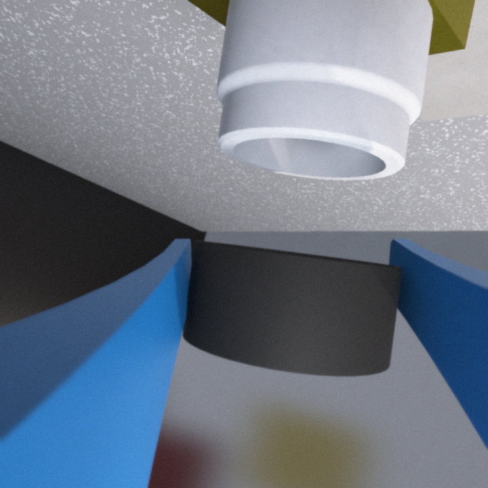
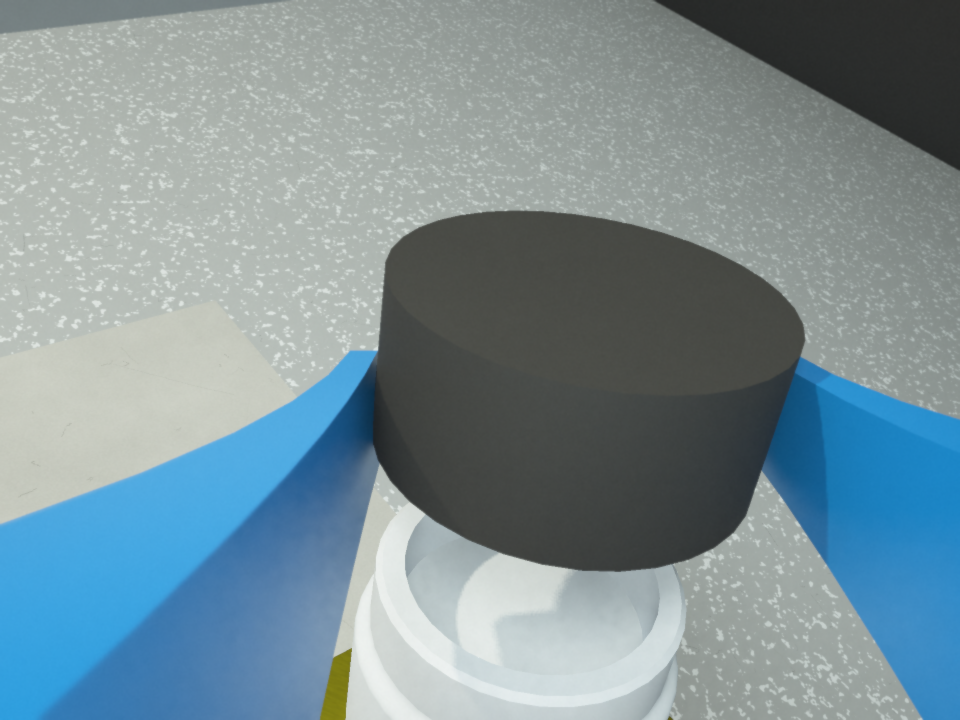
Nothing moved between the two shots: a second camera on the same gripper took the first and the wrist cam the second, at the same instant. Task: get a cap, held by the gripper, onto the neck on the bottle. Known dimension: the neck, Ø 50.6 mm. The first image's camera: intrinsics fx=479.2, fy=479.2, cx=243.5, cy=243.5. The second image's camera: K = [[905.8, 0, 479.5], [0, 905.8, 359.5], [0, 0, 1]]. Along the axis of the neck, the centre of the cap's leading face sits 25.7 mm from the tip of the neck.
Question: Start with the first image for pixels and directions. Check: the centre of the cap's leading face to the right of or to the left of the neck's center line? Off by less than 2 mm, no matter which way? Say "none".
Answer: none

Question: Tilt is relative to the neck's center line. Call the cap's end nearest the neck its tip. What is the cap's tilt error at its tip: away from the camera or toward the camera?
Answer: The tip is off by 2.8° toward the camera.

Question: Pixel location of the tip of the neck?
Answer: [308, 160]

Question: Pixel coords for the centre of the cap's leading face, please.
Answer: [296, 253]

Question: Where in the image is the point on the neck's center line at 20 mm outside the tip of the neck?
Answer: [298, 232]

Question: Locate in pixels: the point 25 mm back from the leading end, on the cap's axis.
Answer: [284, 344]

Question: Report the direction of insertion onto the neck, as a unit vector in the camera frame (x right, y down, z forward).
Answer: [0.14, -0.99, 0.04]

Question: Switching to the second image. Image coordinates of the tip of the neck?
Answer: [532, 569]

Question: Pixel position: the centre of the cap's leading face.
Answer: [561, 441]

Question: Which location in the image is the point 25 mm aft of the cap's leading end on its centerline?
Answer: [592, 287]

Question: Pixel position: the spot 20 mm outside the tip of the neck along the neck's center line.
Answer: [555, 473]

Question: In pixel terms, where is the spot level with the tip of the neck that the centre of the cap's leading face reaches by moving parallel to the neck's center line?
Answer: [531, 568]

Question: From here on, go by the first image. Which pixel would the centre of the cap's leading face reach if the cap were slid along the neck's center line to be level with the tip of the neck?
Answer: [308, 160]

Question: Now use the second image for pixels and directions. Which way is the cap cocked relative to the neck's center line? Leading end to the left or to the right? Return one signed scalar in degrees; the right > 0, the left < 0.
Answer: 1.4

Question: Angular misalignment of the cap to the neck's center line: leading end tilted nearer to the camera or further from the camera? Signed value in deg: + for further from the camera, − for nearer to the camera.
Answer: -2.5

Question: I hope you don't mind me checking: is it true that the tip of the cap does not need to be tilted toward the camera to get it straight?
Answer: Yes
